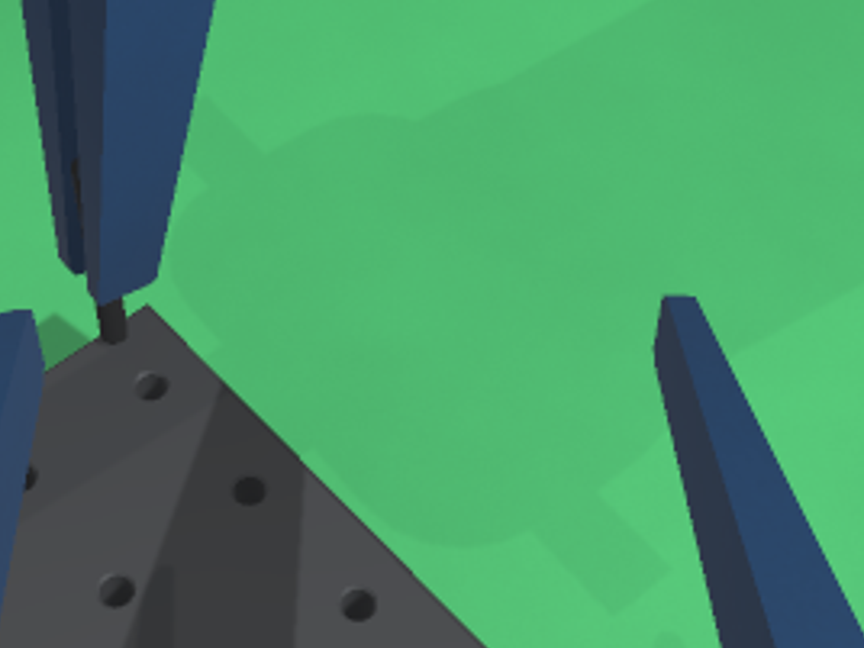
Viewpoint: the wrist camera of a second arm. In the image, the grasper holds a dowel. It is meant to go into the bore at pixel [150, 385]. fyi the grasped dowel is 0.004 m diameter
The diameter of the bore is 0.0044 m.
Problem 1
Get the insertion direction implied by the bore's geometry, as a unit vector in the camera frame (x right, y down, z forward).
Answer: [-0.02, 0.55, 0.84]

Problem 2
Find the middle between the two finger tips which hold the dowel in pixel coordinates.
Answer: (107, 277)

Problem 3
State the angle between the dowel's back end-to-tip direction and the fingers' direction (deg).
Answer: 9°

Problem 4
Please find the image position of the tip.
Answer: (114, 333)

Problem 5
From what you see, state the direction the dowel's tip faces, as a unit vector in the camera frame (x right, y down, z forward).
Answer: [-0.07, 0.55, 0.83]

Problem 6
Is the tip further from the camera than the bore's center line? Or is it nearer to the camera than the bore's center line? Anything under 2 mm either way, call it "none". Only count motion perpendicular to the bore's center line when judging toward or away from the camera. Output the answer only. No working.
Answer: further

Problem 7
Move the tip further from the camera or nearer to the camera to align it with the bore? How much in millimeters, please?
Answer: nearer, 9 mm

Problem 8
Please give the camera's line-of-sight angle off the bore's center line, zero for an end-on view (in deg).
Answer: 33°

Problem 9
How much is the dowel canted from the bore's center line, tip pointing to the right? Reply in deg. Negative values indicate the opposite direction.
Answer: -3

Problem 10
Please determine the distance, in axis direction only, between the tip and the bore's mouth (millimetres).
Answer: 3 mm

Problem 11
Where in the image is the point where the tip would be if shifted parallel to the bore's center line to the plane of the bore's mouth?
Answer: (116, 343)
